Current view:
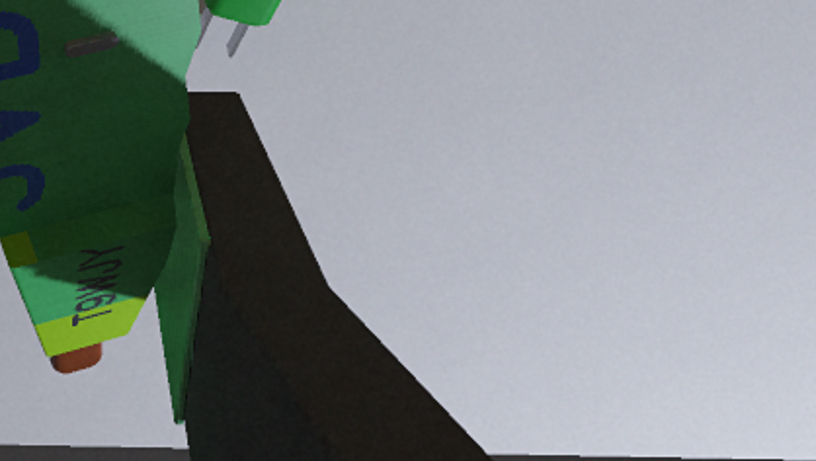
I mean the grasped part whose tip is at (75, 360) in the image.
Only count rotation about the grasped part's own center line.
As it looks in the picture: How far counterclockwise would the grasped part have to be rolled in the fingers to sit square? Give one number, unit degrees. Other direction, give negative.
-17
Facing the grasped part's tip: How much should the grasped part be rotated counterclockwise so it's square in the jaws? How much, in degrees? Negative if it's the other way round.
17
